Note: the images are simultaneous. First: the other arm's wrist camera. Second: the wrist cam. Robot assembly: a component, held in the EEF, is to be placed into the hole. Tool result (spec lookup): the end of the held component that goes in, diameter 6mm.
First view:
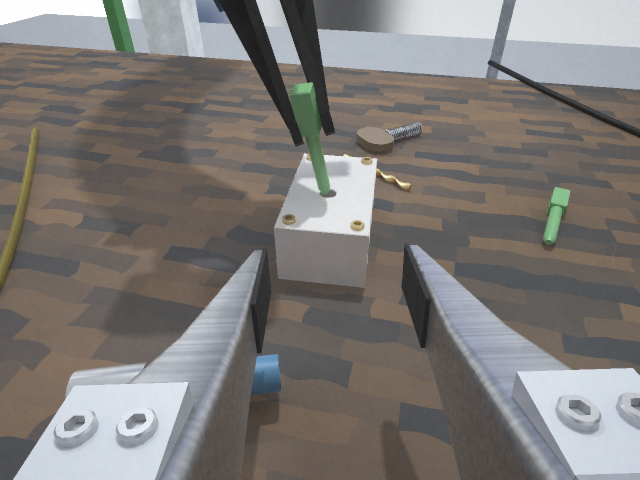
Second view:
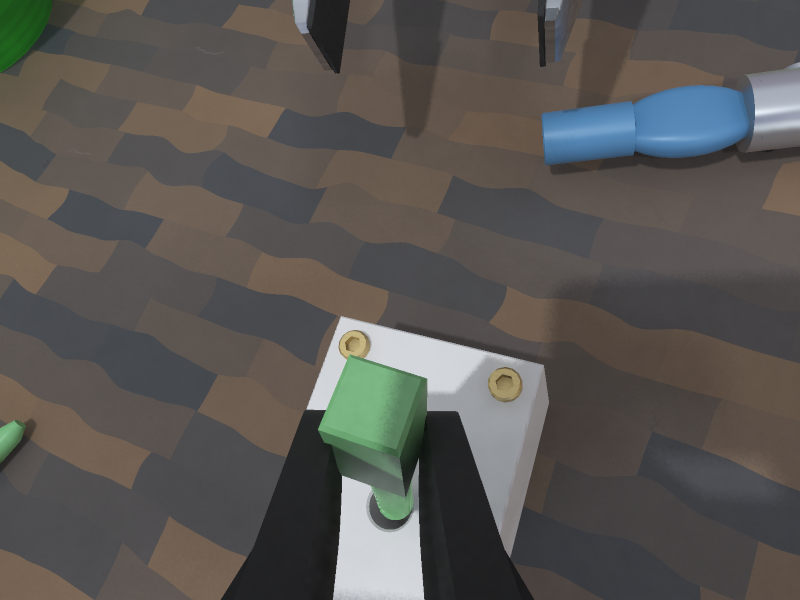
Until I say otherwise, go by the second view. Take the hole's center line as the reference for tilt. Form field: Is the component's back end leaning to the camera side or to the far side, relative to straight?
The back end leans 10° to the camera side.
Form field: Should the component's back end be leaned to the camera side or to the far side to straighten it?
The back end should be leaned 10° to the far side.
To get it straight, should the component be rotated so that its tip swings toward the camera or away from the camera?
Toward the camera
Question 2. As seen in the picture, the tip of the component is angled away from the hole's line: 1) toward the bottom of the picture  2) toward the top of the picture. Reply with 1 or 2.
1
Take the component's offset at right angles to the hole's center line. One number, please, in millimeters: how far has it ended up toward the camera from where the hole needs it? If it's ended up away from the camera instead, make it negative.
+1 mm
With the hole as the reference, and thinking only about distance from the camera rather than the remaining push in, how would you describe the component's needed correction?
Further from the camera
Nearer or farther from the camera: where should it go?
farther
